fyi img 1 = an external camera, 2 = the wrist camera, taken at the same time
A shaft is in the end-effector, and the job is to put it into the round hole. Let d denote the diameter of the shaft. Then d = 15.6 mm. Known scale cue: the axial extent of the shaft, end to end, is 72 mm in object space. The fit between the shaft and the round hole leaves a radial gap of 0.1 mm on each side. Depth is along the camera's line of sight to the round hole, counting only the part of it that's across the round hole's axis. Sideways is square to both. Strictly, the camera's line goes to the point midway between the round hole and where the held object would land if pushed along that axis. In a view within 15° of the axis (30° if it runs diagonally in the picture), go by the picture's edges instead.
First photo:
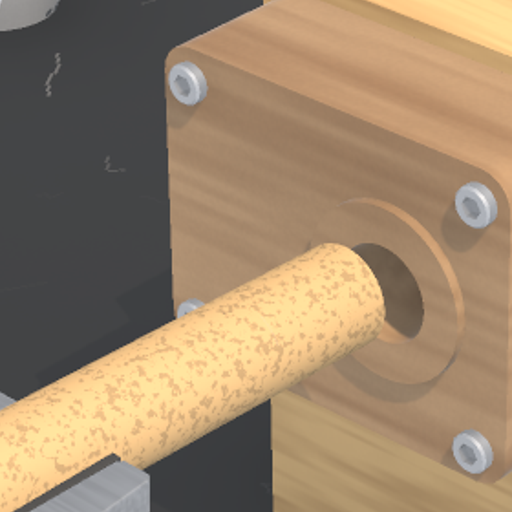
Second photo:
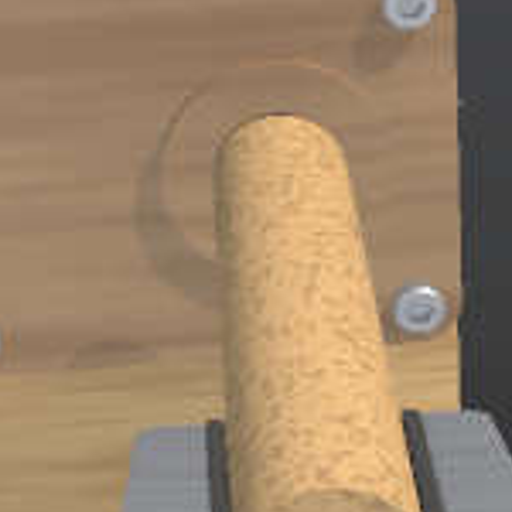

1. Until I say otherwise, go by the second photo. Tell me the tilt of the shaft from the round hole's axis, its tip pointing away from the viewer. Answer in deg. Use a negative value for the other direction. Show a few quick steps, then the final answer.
Tip at [280, 177]
50 mm back along its center line: [312, 418]
If it were straight, that would be at [319, 431]
The difference has a component of 13.6 px toward the viewer
At about 9.53 px/mm, that's 13.6 / 9.53 = 1.4 mm
Its tail end leans asin(1.4 / 50) = 2° that way, so its tip points away from the viewer
=> +2
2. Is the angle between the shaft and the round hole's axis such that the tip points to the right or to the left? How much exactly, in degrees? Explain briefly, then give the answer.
Tip at [280, 177]
50 mm back along its center line: [312, 418]
If it were straight, that would be at [319, 431]
The difference has a component of 5.2 px to the left
At about 11.12 px/mm, that's 5.2 / 11.12 = 0.5 mm
Its tail end leans asin(0.5 / 50) = 1° that way, so its tip points to the right
=> Right, 1 deg
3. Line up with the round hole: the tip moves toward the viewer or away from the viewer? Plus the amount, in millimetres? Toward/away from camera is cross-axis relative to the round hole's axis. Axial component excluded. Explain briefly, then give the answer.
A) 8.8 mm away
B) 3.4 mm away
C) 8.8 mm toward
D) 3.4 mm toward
The second photo: tip at [280, 177], round hole at [278, 172]
The first photo: tip at [343, 294], round hole at [382, 293]
Let g be the gap along the axis, d the offset away from the second photo's camera, and s the offset to the right in the second photo
s ≈ 0.1 mm
In the second photo it looks 0.6 mm out along the axis: 0.46 g + 0.89 d = 0.6
In the first photo it looks 4.7 mm out along the axis: 0.77 g + 0.39 d - 0.51 s = 4.7
Solving: g = 7.9 mm, d = -3.4 mm
=> B
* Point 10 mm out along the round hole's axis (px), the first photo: [335, 321]
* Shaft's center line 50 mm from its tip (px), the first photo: [83, 434]
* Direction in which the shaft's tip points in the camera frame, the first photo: [0.63, -0.32, 0.71]
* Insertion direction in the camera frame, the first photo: [0.62, -0.35, 0.70]
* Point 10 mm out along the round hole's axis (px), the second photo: [284, 212]
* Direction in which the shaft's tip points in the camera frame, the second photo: [-0.04, -0.29, 0.96]
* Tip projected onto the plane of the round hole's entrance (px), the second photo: [275, 146]
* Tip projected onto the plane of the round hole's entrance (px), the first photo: [381, 272]
